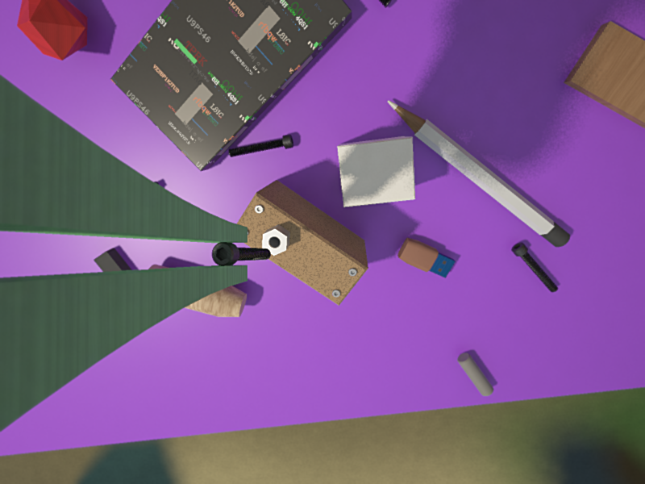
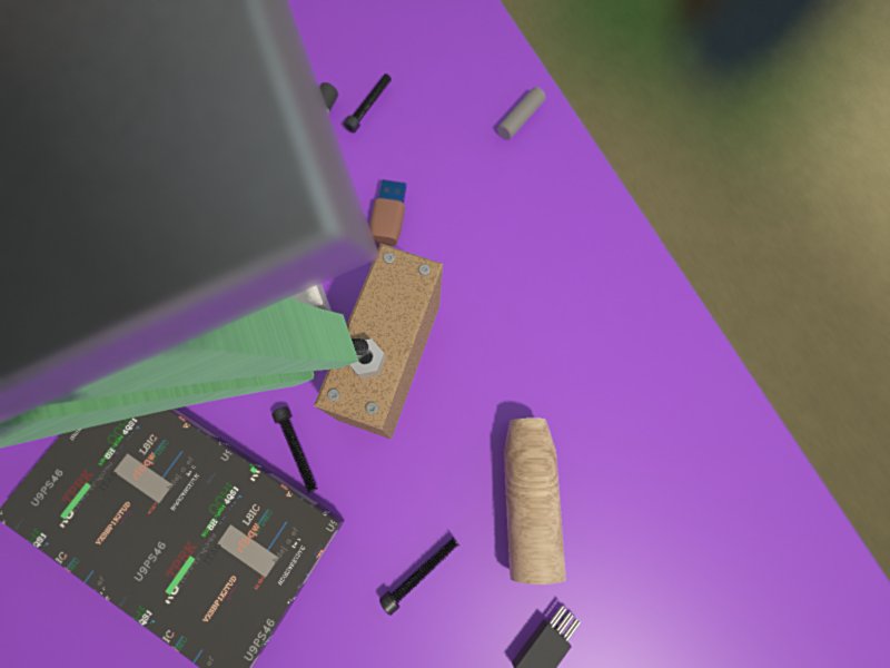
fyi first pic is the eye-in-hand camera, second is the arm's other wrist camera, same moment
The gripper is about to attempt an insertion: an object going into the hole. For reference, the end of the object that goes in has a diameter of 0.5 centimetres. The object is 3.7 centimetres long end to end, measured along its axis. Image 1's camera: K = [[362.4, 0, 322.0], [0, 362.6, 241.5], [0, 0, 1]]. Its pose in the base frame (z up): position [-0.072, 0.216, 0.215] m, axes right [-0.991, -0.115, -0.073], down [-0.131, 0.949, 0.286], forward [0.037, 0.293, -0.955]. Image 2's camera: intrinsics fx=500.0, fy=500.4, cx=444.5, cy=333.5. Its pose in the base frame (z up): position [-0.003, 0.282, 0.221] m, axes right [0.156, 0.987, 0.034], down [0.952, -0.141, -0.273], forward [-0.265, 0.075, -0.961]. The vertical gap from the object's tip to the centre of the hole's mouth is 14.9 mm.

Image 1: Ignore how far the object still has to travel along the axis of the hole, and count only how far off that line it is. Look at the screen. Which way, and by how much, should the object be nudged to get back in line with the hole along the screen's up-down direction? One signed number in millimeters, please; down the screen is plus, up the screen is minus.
-0.7 mm
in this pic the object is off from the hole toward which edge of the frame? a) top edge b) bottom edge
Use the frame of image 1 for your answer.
b
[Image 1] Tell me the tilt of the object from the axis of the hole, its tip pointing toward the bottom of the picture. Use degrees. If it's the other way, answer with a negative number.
+18
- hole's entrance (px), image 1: (274, 242)
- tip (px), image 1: (265, 254)
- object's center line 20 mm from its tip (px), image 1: (245, 254)
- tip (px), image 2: (361, 346)
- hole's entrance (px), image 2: (364, 356)
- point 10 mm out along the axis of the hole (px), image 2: (360, 349)
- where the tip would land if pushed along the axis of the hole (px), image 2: (367, 358)
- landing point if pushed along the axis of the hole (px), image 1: (273, 243)
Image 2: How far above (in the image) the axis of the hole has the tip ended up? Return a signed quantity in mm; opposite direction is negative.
-0.5
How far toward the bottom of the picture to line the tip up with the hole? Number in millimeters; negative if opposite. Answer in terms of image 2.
-0.5
